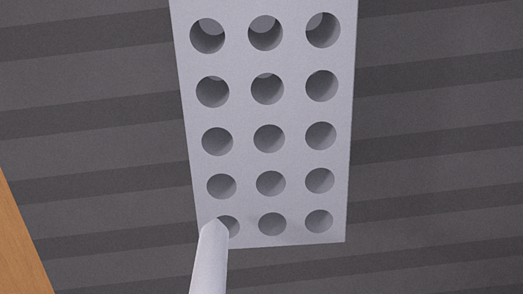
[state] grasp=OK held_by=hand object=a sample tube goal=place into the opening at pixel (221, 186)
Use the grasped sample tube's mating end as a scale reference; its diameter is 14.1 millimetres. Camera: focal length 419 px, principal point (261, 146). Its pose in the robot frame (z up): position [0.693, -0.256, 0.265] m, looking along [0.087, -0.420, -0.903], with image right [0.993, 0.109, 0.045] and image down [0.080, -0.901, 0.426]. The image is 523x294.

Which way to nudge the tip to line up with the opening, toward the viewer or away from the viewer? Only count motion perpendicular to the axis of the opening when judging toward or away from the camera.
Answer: Toward
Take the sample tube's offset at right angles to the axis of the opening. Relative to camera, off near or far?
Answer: Far
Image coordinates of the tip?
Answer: (216, 221)
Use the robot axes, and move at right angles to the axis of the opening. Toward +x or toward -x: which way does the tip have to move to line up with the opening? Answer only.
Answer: +x
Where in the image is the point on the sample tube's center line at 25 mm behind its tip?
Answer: (212, 248)
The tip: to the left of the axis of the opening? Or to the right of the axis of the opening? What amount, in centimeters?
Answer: 0.13 cm left
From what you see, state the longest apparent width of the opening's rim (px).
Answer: 30
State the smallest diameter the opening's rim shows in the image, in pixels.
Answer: 26
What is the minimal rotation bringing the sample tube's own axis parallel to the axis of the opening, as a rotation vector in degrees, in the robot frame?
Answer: [5, 1, 0]
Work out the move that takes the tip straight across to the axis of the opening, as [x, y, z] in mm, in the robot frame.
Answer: [1.4, 12.1, 0.0]
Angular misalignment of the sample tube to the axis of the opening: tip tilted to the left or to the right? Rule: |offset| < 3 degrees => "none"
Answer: none
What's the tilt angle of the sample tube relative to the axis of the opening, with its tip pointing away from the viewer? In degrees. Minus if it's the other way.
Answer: +5
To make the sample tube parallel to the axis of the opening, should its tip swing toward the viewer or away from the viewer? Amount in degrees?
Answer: 5 degrees toward
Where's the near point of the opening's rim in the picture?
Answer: (222, 173)
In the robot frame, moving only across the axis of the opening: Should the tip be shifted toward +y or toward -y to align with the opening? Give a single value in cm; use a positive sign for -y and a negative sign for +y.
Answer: -1.21
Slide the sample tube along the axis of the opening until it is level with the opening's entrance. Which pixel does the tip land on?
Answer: (217, 205)
